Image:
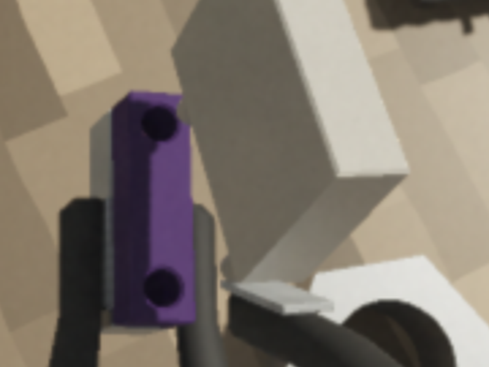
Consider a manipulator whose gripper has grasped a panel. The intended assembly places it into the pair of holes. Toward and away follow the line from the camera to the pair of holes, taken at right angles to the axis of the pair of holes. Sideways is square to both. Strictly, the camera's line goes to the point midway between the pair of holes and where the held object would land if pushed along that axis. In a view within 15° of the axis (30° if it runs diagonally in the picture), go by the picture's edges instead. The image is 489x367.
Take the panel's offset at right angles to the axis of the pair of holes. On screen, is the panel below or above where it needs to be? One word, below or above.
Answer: below
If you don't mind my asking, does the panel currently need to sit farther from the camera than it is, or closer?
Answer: closer
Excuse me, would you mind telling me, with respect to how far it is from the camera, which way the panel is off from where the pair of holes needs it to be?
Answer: Too far from the camera
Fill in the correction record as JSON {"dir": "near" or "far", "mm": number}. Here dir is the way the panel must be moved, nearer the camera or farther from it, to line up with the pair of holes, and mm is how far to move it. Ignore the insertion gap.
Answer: {"dir": "near", "mm": 2.9}
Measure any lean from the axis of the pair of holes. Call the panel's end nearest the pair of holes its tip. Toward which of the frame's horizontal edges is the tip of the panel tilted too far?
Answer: Toward the bottom edge
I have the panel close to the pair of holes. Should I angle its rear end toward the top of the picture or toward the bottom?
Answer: Bottom
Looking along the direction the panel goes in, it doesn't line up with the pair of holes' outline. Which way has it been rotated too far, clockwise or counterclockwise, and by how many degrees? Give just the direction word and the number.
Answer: counterclockwise 7
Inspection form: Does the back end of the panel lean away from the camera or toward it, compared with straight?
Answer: The back end leans 9° away from the camera.
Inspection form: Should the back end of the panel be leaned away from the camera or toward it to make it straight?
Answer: The back end should be leaned 9° toward the camera.
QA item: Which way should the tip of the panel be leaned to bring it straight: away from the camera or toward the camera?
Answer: The tip should be leaned 9° away from the camera.
